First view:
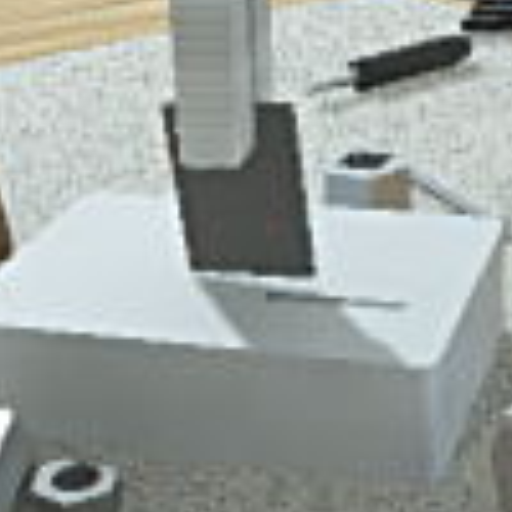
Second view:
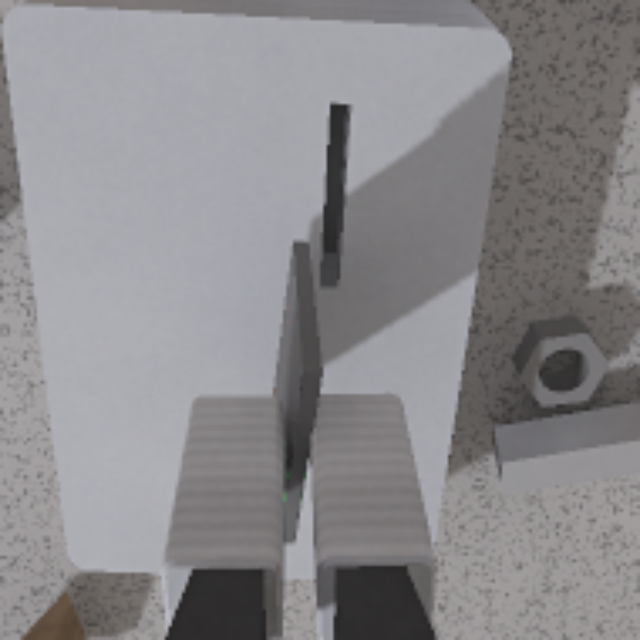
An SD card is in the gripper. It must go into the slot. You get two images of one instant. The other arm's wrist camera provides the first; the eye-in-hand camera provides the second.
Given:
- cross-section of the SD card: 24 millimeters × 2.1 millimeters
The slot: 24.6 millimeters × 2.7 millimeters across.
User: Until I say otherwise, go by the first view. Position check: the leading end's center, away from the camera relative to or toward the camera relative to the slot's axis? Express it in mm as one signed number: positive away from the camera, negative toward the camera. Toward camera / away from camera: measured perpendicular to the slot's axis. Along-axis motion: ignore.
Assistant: +10.5
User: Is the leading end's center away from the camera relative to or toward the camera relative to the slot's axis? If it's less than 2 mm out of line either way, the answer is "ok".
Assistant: Away
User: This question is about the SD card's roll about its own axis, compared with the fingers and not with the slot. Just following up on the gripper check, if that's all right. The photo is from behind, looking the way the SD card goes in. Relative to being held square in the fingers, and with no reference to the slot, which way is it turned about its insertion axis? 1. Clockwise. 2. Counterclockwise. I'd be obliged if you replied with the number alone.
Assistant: 1
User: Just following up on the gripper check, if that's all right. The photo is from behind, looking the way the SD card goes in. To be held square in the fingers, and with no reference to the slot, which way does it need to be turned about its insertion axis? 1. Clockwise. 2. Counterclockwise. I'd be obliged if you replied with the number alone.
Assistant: 2
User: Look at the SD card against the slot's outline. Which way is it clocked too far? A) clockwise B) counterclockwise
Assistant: A
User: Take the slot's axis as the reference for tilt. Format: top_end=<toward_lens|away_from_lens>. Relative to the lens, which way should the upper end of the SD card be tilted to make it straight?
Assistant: top_end=away_from_lens
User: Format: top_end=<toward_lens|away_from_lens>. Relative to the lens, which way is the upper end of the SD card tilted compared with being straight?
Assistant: top_end=toward_lens
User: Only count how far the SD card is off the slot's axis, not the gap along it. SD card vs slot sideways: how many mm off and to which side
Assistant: 14.1 mm, left
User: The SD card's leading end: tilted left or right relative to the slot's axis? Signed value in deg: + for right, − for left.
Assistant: +4
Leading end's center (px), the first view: [252, 272]
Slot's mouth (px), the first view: [335, 300]
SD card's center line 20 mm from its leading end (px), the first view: [236, 169]
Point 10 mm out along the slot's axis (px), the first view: [332, 247]
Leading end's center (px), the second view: [289, 320]
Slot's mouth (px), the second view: [334, 201]
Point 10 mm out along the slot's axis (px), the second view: [336, 229]
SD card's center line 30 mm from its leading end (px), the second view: [298, 453]
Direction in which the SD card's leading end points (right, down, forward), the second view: [-0.05, -0.59, 0.81]
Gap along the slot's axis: 1.5 mm
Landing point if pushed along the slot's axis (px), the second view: [290, 315]
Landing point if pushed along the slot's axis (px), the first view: [252, 280]
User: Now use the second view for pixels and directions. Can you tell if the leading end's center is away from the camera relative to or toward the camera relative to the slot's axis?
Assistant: Away
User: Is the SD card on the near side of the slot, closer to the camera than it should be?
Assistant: No
